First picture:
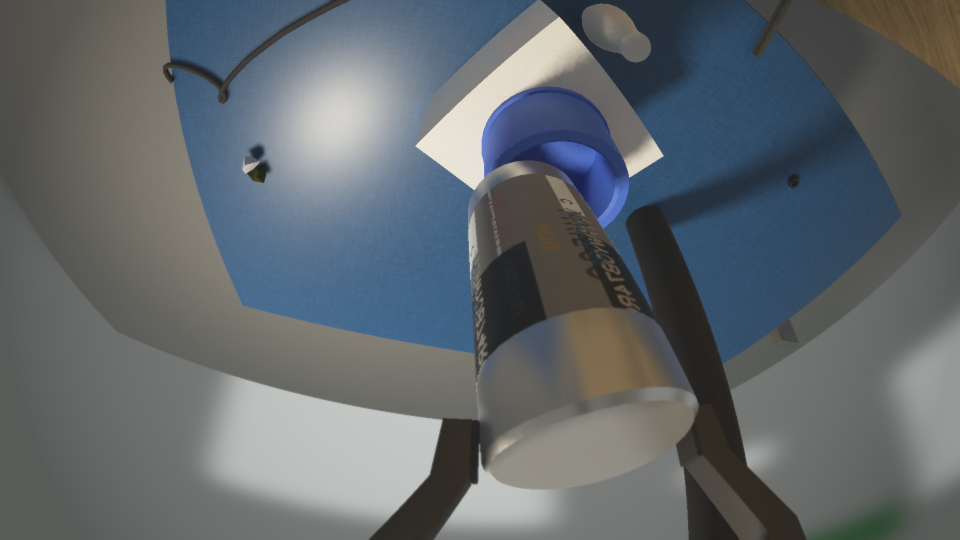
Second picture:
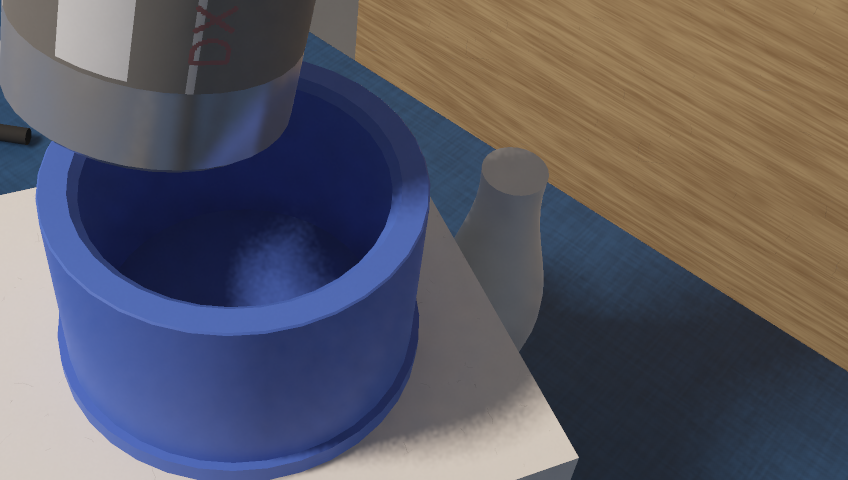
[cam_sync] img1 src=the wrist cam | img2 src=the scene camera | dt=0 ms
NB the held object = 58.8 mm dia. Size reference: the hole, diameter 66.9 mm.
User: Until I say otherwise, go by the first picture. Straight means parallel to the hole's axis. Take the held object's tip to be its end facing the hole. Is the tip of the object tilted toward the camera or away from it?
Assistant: away
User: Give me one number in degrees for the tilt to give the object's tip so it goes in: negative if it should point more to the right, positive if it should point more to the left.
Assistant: -7.2°
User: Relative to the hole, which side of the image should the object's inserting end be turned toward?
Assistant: Right
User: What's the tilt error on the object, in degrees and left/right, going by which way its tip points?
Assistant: 7.2° left
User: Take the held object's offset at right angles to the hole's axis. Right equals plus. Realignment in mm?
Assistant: 20 mm
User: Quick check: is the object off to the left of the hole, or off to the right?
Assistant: It's off to the left.
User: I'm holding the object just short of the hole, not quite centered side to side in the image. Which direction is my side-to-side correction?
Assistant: Rightward.
